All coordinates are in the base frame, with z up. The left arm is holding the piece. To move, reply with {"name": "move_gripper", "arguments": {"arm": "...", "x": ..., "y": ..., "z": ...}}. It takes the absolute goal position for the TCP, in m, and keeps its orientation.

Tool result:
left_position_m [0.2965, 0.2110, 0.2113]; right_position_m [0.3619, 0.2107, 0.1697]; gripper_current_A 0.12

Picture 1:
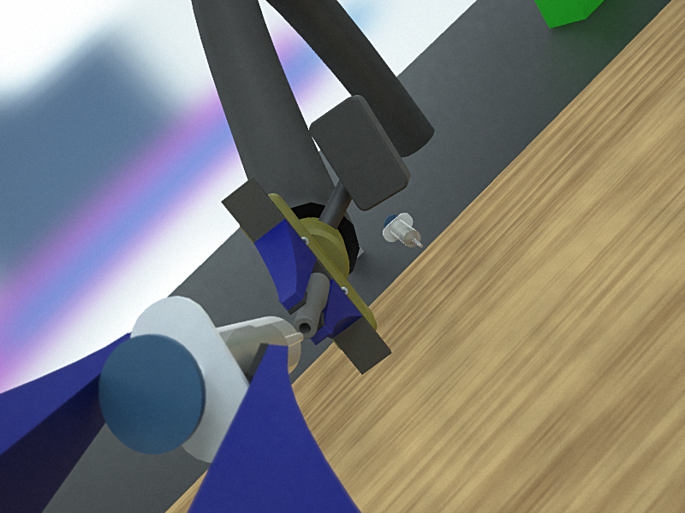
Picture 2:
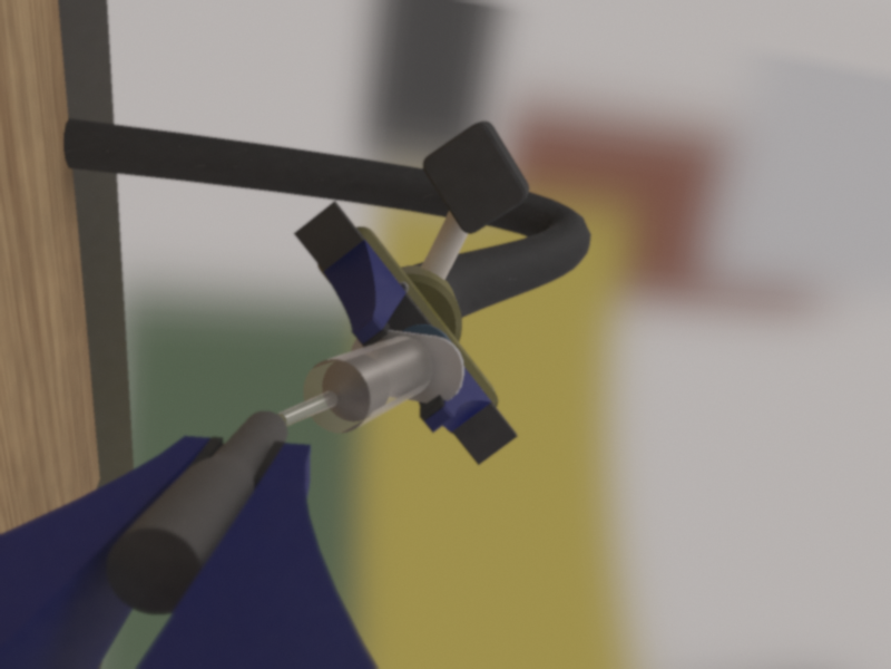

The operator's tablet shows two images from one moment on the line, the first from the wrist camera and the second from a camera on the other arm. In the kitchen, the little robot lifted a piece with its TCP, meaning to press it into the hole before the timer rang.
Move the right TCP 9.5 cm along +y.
{"name": "move_gripper", "arguments": {"arm": "right", "x": 0.3619, "y": 0.3057, "z": 0.1697}}
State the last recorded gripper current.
0.12 A
